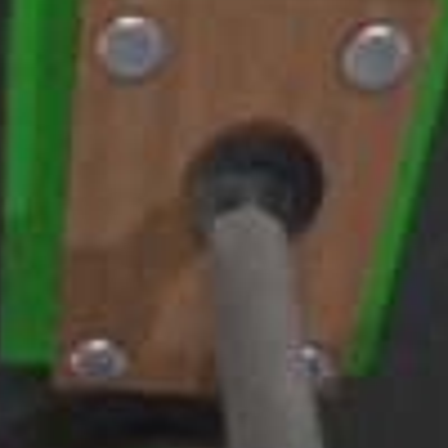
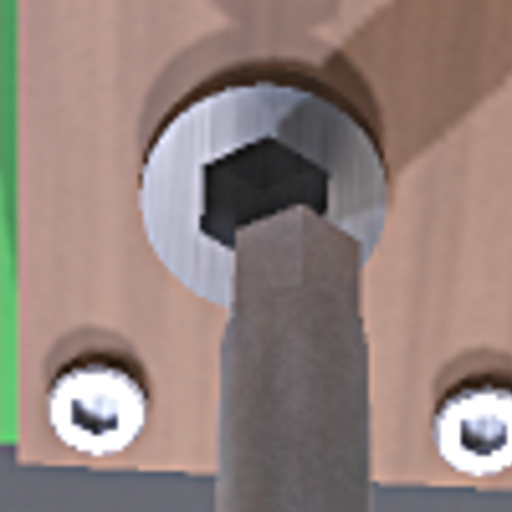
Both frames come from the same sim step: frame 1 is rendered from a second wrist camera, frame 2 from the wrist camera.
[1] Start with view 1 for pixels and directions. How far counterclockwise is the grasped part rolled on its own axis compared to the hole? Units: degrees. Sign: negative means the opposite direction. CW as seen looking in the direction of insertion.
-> -2
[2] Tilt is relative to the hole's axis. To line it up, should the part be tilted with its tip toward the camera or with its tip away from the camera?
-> Tilt it 2° with its tip toward the camera.
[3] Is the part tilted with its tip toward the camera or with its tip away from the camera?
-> It's tilted 2° with its tip away from the camera.
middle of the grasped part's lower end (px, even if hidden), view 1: [243, 236]
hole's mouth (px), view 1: [254, 195]
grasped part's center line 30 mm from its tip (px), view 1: [268, 405]
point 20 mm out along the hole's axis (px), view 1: [269, 303]
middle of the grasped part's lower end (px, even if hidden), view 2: [294, 263]
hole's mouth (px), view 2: [264, 202]
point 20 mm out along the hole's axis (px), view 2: [262, 363]
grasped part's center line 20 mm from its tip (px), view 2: [294, 446]
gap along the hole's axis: 0.79 cm
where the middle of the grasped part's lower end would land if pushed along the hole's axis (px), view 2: [293, 202]
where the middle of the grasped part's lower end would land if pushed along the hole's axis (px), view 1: [238, 195]
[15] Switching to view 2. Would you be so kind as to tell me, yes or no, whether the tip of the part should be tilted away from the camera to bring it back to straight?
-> Yes
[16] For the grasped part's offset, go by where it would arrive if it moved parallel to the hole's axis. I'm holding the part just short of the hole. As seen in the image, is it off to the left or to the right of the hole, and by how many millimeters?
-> To the right, 1.9 mm
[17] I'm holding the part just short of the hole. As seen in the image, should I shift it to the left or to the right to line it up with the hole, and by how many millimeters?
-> To the left, 1.9 mm
